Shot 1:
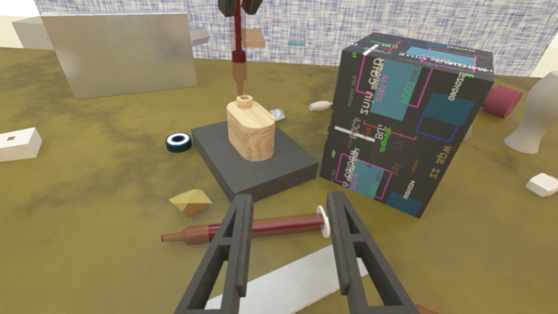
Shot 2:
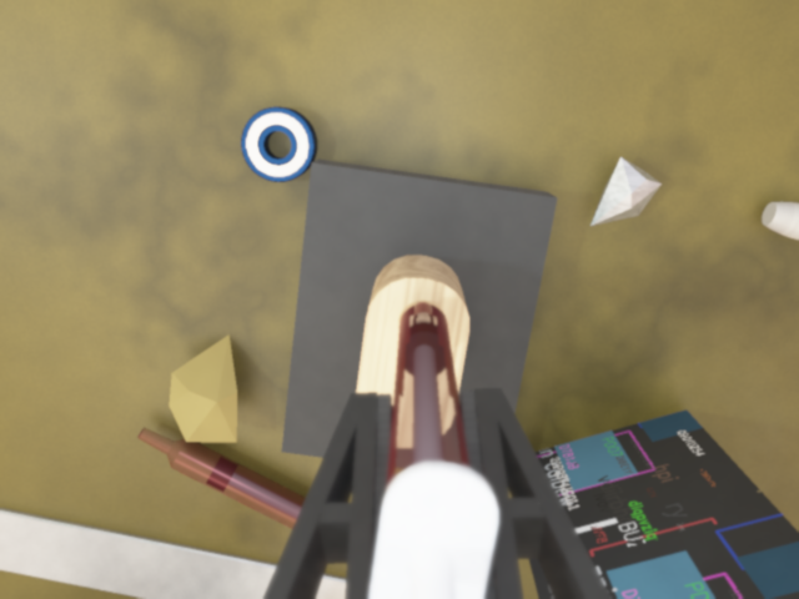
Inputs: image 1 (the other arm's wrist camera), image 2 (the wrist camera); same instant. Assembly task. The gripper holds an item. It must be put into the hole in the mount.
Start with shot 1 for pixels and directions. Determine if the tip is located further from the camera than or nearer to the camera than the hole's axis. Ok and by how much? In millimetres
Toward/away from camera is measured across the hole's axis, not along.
4.3 mm further

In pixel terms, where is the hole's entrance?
(244, 98)

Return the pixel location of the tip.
(240, 95)

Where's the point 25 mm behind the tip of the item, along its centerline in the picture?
(239, 60)

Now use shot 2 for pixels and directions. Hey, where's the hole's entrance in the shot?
(422, 331)

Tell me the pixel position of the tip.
(422, 309)

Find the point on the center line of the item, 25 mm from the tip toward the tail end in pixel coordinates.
(424, 345)

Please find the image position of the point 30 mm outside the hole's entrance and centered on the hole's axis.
(424, 380)

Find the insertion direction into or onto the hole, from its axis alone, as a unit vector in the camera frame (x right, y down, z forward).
[0.02, -0.26, 0.97]

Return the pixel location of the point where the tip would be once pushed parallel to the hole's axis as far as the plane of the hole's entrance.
(422, 309)

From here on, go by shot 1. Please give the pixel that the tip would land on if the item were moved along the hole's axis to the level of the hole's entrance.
(240, 95)

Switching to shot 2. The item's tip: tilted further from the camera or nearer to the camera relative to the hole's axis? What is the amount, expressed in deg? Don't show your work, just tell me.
0 degrees

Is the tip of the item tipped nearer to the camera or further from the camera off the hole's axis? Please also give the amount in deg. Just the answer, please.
0 degrees

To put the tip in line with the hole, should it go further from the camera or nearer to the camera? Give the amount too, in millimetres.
5.2 mm further
